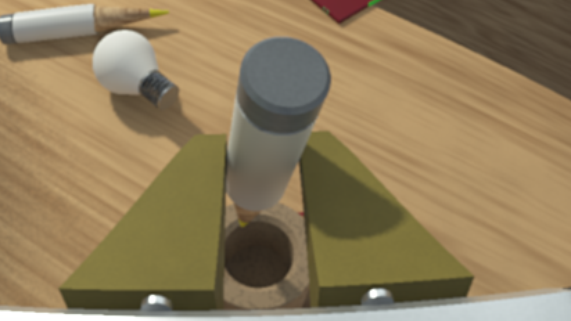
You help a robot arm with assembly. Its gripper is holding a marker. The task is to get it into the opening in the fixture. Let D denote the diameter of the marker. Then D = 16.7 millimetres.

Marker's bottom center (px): (242, 224)
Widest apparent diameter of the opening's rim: 73 px
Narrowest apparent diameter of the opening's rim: 67 px
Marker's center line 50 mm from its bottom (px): (259, 165)
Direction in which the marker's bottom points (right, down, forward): [-0.12, 0.42, 0.90]
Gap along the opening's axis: 9 mm
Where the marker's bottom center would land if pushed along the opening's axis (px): (242, 234)
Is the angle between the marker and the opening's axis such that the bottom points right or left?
Left
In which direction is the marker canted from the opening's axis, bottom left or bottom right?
Left
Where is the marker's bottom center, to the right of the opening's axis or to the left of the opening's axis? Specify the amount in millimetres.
Left, 6 mm
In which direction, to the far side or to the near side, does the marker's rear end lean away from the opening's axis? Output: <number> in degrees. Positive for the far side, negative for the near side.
-6
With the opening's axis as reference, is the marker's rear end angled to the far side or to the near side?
Near side
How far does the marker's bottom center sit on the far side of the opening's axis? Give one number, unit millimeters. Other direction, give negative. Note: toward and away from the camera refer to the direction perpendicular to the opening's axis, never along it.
6
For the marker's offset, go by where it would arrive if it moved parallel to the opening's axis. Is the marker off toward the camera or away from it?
away
